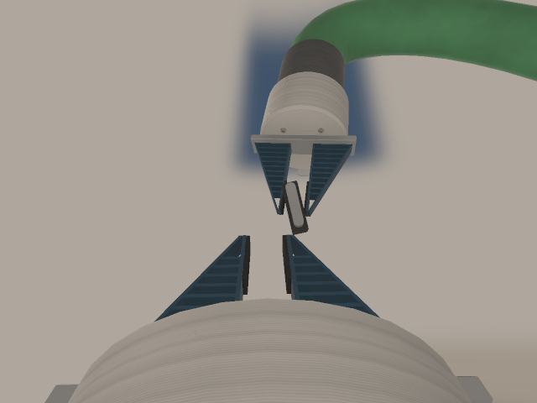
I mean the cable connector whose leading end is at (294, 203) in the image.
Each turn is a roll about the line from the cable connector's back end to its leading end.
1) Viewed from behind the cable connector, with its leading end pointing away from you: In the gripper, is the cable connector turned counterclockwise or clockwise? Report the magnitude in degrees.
Clockwise, 17.5°
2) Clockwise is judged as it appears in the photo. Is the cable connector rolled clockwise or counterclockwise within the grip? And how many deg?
Counterclockwise, 17.5°
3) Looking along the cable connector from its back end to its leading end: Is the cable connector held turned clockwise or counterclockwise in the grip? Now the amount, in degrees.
Clockwise, 17.5°
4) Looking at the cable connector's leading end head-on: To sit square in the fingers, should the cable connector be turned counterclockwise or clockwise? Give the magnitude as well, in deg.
Clockwise, 17.5°
